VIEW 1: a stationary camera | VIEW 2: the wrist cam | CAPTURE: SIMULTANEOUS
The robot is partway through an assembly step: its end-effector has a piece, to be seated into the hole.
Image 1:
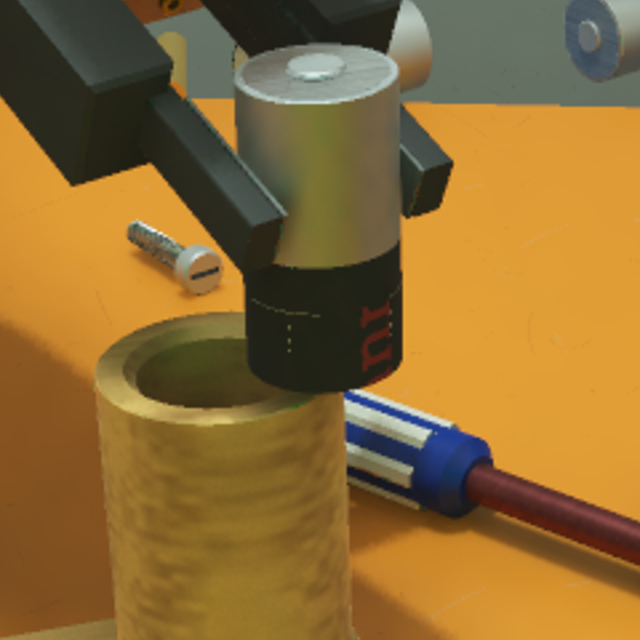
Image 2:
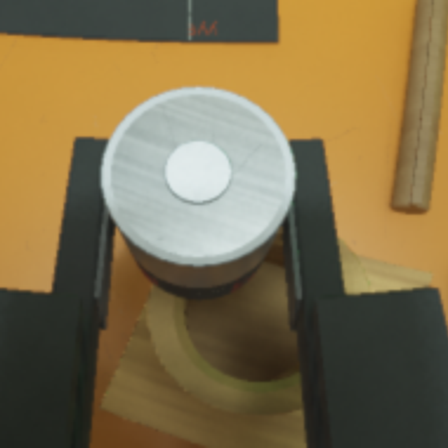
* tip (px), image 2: [199, 235]
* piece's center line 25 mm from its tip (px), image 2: [198, 209]
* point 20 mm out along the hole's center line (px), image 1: [211, 255]
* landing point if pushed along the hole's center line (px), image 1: [325, 375]
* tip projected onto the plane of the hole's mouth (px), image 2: [199, 237]
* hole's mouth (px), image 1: [218, 364]
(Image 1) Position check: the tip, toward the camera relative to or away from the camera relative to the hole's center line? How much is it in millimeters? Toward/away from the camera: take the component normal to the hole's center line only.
toward, 6.2 mm
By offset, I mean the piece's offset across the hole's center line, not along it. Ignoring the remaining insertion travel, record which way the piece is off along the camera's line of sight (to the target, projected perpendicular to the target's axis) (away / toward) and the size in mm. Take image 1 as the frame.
Toward, 6.2 mm
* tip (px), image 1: [325, 359]
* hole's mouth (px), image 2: [261, 311]
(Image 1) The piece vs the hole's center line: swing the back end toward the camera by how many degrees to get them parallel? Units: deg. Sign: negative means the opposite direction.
0
